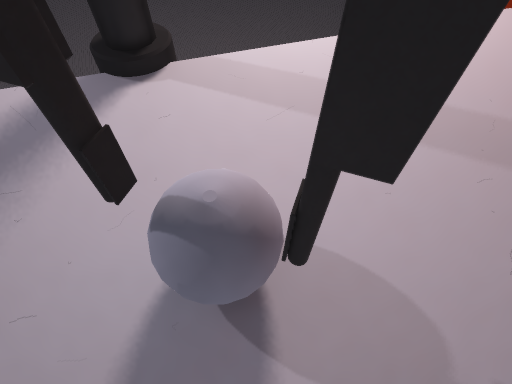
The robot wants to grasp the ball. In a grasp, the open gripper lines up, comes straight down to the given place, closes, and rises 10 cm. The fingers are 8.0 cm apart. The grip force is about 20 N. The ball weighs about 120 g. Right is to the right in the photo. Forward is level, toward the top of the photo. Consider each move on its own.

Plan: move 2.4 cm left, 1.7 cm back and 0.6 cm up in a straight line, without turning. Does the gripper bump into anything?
No.

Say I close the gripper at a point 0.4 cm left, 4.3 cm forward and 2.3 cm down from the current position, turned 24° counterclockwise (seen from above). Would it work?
No

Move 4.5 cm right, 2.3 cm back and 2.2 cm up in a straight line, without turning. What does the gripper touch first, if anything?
Nothing

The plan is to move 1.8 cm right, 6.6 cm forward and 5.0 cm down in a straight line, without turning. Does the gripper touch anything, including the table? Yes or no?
No
